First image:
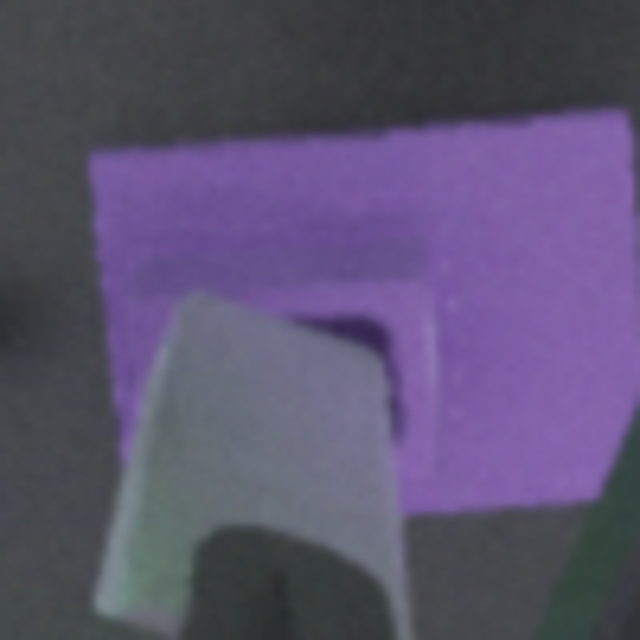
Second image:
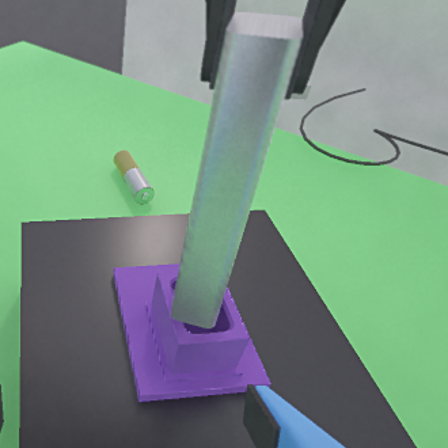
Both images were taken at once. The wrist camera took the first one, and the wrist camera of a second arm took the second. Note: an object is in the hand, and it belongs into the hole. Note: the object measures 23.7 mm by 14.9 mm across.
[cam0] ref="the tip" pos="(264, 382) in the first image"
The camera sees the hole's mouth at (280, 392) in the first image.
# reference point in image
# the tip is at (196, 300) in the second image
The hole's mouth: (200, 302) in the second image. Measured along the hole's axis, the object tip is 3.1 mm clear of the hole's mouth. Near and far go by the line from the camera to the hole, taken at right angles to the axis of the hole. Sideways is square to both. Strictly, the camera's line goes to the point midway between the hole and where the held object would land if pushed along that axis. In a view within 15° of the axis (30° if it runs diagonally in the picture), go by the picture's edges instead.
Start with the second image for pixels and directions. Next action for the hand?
Swing the object's rear end 4° toward the viewer, pivoting on its tip. Roll it 26° anticlockwise, as seen from its rear end. Move the object 1 mm to the right and 2 mm away from the viewer. Then guide it straight in.

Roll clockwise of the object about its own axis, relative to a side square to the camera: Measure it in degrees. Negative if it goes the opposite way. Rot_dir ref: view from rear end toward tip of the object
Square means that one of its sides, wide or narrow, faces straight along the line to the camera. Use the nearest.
0
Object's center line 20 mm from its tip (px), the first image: (260, 444)
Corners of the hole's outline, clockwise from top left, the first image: (161, 331), (387, 317), (399, 451), (176, 465)
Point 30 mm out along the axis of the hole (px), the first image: (252, 488)
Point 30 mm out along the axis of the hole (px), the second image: (220, 237)
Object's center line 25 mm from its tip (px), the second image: (211, 241)
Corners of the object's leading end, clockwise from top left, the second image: (181, 273), (223, 283), (214, 330), (168, 318)
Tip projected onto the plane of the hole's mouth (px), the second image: (195, 306)
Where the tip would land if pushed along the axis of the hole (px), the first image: (267, 374)
